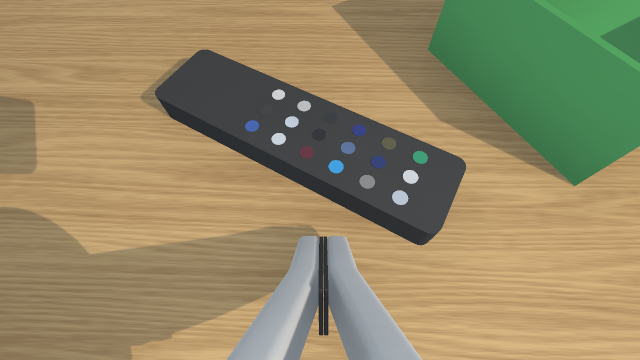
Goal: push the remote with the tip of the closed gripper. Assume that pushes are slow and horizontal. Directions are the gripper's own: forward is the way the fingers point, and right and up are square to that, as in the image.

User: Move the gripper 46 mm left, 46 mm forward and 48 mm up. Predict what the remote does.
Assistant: It slides, and turns clockwise by about 10° (seen from above).
